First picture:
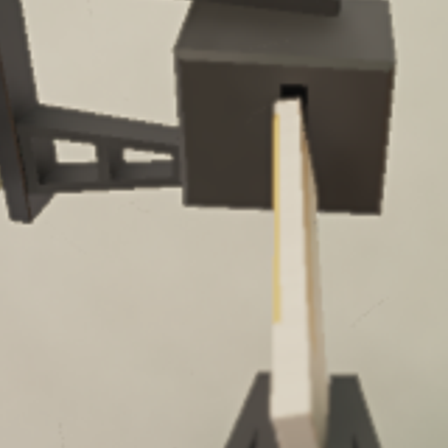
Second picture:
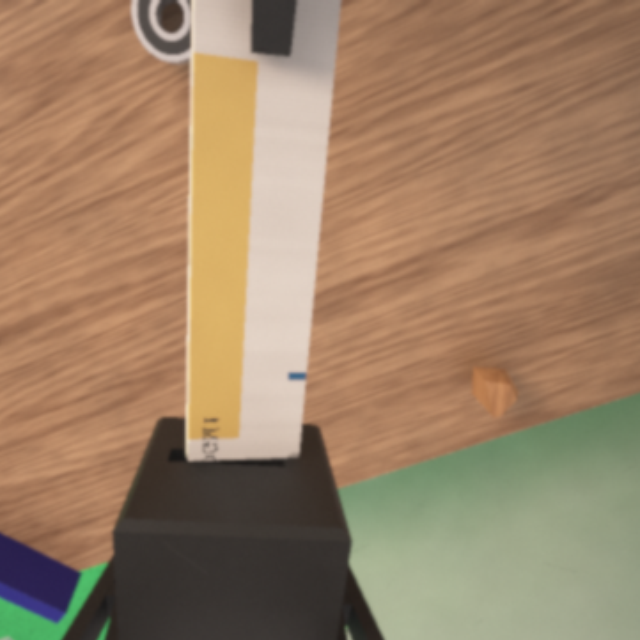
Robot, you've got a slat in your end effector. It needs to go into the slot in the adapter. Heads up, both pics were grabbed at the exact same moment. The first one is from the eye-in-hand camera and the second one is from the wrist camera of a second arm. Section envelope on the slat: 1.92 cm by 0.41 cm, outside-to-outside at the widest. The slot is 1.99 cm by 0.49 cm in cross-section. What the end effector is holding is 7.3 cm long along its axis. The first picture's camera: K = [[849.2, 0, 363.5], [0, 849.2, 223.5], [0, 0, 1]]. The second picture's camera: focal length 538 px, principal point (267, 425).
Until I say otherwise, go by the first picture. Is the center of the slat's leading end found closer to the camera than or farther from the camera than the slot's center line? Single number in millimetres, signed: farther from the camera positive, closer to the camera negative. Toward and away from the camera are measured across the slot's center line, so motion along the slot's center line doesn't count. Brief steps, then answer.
The first picture: tip at (295, 147), slot at (292, 133)
The second picture: tip at (242, 454), slot at (227, 457)
Let g be the gap along the axis, d the offset away from the first picture's camera, and s the offset to the right in the first picture
s ≈ 0.8 mm
In the first picture it looks 2.4 mm out along the axis: 0.5 g + 0.87 d = 2.4
In the second picture it looks 0.6 mm out along the axis: 0.89 g - 0.04 d + 0.46 s = 0.6
Solving: g = 0.4 mm, d = 2.5 mm
So: 2.5

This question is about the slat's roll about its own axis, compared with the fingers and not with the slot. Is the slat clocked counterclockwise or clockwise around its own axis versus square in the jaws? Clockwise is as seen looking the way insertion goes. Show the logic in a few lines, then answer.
Across its tip, its midline runs from (284, 148) to (307, 145)
Square in the fingers, that would run from (284, 146) to (307, 147)
So it's rolled about 11° counterclockwise
So: Counterclockwise

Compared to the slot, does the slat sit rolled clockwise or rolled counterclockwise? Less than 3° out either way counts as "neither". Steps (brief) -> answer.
Across its tip, its midline runs from (284, 148) to (307, 145)
Matched to the slot, that would run from (284, 146) to (307, 147)
So it's rolled about 11° counterclockwise
So: Counterclockwise

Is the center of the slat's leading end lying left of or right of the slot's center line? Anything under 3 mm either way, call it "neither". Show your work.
Tip at (295, 147), slot at (292, 133)
Gap along the axis ≈ 0.3 mm
Pushed straight in, it lands at (296, 146)
Its miss has a component of 4.3 px right
Scale that way ≈ 5.47 px/mm
Offset = 4.3 / 5.47 = 0.8 mm
So: neither

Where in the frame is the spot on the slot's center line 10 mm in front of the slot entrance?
(290, 162)

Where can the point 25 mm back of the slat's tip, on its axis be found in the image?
(298, 226)

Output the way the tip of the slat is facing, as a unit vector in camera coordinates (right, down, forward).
[-0.08, -0.58, 0.81]

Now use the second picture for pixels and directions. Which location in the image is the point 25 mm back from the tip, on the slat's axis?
(250, 309)

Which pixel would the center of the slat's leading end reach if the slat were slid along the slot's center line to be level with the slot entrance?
(242, 456)

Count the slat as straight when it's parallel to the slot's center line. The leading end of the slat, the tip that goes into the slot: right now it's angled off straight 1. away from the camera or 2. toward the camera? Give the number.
2

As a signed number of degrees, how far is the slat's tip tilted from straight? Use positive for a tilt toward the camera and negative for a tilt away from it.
+3°
